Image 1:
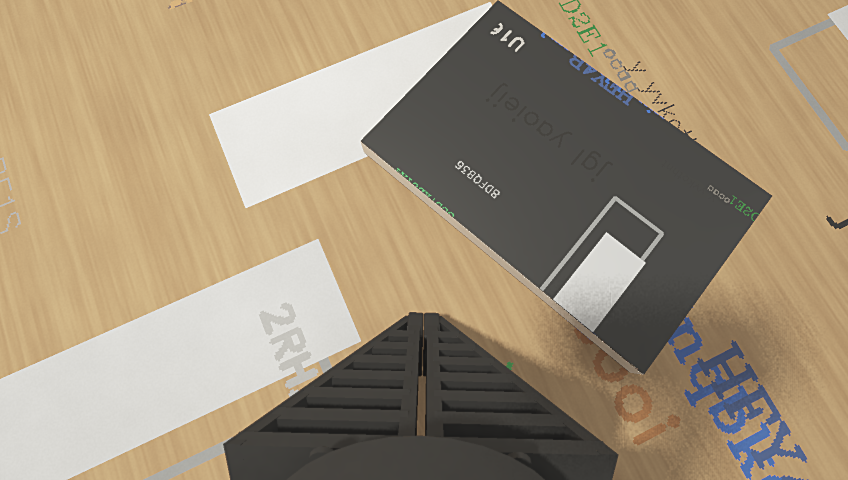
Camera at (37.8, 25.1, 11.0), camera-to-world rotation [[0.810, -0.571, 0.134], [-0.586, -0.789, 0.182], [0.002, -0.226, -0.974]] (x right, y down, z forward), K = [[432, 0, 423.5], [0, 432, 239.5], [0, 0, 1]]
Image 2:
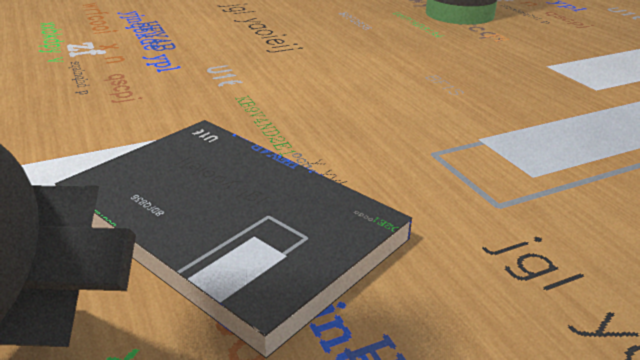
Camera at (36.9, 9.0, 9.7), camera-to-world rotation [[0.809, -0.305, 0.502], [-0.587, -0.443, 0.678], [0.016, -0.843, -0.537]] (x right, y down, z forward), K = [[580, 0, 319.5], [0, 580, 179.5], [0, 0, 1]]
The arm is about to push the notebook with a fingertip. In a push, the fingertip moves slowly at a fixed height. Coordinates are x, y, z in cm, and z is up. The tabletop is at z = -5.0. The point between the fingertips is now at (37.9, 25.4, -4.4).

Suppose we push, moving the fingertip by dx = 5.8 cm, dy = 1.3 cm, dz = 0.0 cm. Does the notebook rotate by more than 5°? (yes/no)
no

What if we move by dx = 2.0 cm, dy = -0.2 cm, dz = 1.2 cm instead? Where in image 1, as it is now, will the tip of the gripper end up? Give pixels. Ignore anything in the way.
(476, 299)

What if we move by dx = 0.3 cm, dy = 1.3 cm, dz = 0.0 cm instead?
(408, 297)
